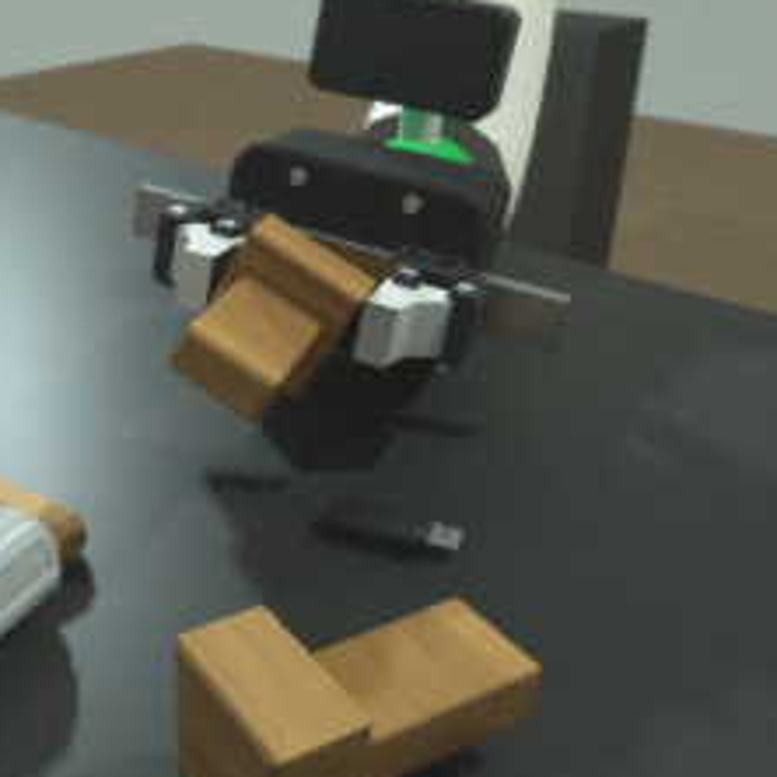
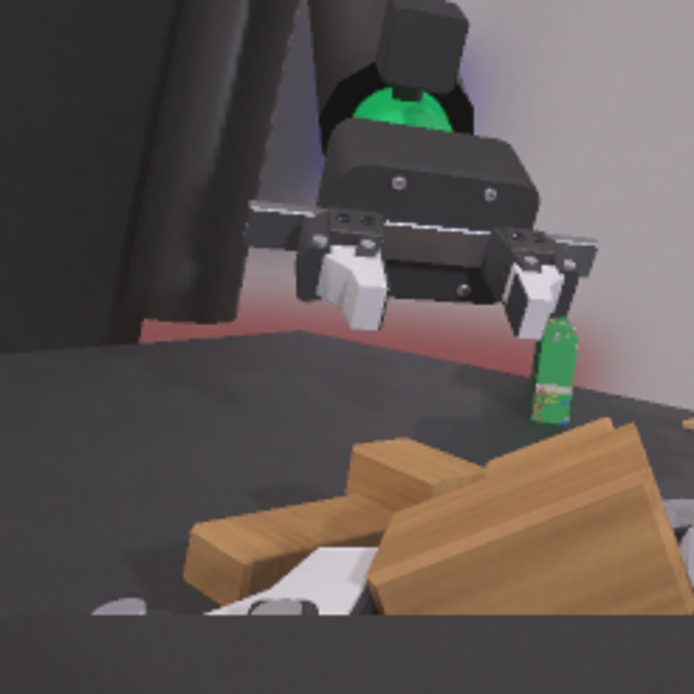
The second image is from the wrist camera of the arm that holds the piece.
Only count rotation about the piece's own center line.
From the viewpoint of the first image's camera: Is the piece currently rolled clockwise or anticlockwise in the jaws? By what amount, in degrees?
clockwise, 19.7 degrees
